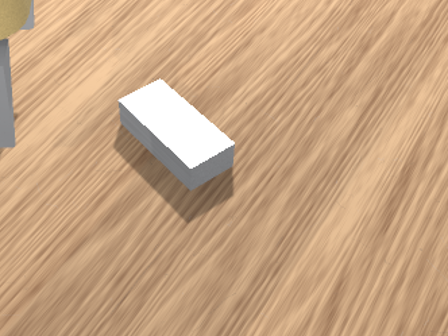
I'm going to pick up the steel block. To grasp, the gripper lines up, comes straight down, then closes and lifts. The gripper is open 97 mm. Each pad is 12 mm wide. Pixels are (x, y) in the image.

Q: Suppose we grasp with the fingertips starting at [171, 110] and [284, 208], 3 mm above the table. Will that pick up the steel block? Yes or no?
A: No
